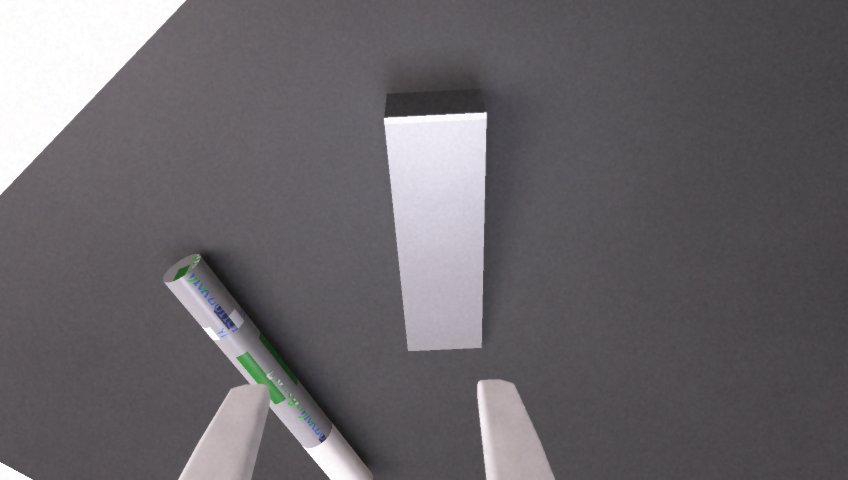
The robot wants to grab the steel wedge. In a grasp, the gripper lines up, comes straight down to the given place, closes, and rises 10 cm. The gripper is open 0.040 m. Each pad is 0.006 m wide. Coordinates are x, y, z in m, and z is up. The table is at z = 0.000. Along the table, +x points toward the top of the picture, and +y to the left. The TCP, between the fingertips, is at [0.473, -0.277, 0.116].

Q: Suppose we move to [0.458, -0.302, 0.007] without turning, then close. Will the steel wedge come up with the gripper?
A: No.

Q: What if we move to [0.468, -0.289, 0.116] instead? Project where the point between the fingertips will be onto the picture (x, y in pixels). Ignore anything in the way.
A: [434, 410]

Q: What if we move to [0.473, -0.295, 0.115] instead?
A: [467, 387]

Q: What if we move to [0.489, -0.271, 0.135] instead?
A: [327, 411]

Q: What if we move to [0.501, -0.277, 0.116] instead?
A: [366, 273]

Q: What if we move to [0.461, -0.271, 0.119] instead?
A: [345, 445]

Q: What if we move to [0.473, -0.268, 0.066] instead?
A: [350, 248]

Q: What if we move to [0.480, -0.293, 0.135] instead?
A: [464, 445]
